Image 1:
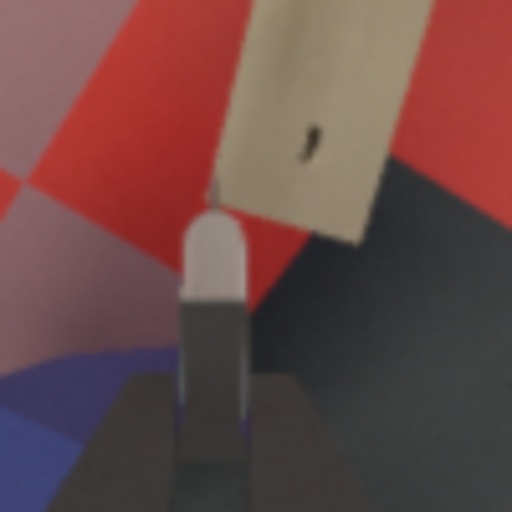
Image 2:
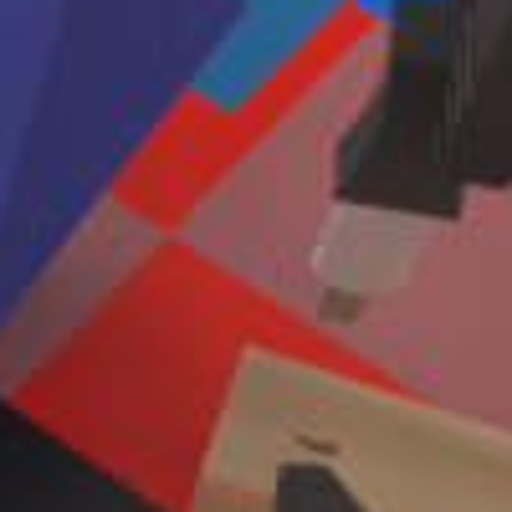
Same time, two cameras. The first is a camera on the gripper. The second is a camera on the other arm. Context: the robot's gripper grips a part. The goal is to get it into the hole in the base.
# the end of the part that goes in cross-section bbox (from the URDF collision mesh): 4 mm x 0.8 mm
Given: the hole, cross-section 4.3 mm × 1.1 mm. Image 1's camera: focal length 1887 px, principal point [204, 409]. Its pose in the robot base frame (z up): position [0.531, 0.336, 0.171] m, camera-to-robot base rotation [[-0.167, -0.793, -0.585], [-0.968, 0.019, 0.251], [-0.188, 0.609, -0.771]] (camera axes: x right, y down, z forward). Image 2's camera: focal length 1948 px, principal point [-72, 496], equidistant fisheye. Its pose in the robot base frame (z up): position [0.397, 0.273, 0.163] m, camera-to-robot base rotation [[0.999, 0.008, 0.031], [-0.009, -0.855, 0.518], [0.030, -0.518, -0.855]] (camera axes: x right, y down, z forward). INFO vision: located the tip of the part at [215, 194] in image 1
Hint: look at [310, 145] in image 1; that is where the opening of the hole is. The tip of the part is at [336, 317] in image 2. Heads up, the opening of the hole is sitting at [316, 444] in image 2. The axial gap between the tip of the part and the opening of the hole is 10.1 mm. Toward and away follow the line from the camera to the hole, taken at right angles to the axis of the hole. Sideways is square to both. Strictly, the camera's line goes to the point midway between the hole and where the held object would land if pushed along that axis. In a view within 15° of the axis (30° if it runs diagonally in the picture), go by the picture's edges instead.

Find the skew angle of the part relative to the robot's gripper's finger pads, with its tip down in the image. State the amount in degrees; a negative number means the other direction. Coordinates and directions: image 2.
0
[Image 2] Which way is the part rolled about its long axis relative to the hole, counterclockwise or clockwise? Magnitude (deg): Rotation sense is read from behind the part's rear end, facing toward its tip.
Can't tell exactly from this view: probably between 2° clockwise and 29° counterclockwise. A closer look or another angle would help.
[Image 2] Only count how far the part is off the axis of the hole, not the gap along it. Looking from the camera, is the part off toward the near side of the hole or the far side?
Far side
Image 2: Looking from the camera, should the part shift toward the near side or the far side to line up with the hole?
Near side
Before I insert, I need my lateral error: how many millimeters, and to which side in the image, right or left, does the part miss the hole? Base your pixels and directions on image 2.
2 mm, left
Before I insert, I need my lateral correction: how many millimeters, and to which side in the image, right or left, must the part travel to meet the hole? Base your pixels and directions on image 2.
2 mm, right
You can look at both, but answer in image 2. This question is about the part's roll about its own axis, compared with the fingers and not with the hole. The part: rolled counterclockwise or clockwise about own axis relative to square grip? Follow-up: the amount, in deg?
Hard to tell from this view: probably between 10° clockwise and 20° counterclockwise. I'd look again from closer, or from another side.
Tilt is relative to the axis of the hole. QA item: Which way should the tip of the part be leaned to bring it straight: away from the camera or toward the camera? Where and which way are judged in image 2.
The tip should be leaned 10° toward the camera.
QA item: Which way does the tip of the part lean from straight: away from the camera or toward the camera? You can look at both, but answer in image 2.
The tip leans 10° away from the camera.
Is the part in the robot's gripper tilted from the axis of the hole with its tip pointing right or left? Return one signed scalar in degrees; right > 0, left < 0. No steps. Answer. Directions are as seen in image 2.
-3
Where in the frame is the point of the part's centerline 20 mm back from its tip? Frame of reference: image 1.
[214, 313]
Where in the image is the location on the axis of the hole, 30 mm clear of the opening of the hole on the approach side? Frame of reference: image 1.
[261, 318]
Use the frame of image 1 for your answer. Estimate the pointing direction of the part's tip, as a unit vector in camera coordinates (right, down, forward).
[0.01, -0.61, 0.79]
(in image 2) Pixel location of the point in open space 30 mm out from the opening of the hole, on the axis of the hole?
[385, 251]
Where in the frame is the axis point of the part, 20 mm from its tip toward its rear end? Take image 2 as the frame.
[383, 214]
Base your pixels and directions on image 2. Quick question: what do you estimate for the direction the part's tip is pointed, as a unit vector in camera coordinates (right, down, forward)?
[-0.01, 0.36, 0.93]
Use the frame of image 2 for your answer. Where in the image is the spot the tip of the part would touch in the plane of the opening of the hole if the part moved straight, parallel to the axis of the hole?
[315, 378]
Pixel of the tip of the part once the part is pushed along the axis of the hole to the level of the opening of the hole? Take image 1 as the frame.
[233, 142]
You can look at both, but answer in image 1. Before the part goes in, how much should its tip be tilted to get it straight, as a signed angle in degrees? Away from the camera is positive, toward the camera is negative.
-3°
